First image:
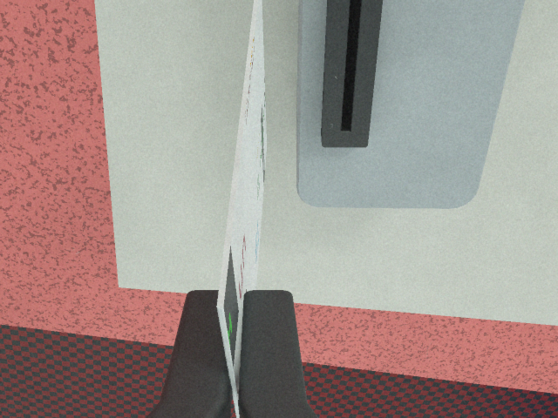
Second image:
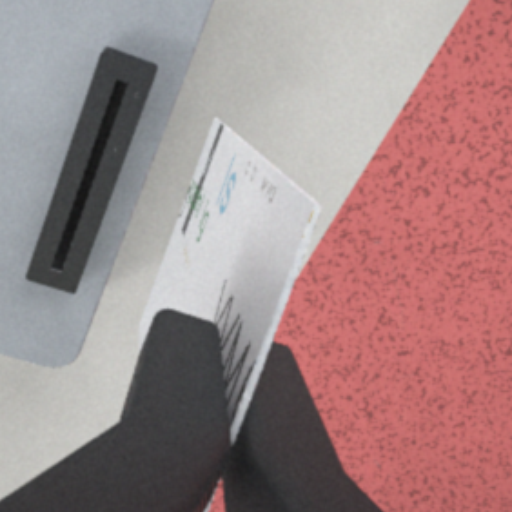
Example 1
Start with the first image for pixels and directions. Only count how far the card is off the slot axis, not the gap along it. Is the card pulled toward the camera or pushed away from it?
pushed
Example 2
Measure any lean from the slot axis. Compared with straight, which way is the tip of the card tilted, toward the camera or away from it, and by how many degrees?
Toward the camera, 13°
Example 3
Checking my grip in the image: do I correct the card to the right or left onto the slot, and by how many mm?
Right, 24.3 mm
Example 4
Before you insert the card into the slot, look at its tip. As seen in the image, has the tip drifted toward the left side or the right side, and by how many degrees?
The right side, 2 degrees
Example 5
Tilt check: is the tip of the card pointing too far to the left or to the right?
right
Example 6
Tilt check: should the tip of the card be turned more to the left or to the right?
left
